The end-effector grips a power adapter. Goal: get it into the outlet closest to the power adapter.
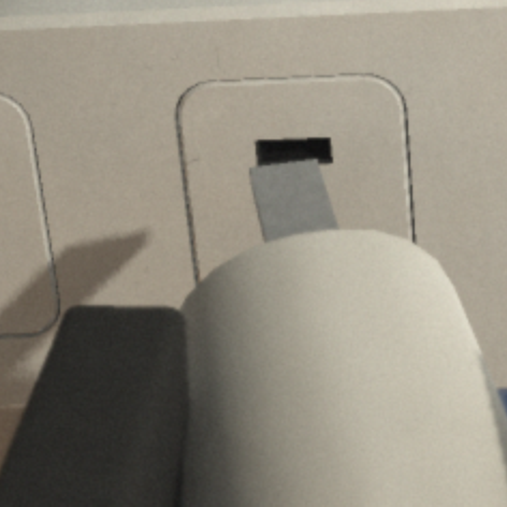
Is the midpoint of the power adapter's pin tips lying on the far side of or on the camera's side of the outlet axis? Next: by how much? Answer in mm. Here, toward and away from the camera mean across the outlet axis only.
5.4 mm to the camera's side
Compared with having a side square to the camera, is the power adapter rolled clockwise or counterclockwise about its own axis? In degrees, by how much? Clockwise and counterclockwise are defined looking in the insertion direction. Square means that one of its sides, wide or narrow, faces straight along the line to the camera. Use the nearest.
10.8 degrees clockwise
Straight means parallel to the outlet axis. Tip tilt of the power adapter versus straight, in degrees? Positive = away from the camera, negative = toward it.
-1.9°
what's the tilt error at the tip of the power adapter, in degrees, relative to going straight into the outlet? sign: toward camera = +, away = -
+1.9°
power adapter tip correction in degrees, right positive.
15.4
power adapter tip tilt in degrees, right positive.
-15.4
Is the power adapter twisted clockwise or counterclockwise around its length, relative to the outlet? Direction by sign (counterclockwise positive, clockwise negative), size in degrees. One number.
-3.8
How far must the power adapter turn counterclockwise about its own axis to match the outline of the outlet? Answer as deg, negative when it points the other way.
+3.8
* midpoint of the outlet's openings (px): (298, 206)
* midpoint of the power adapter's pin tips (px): (284, 224)
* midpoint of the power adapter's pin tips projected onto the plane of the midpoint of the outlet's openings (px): (296, 159)
